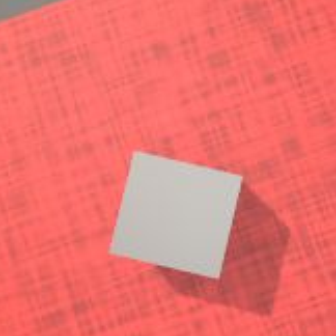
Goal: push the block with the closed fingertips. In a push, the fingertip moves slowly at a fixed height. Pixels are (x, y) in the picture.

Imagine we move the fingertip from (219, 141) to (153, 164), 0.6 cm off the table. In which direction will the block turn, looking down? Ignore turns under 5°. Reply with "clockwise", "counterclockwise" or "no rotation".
counterclockwise
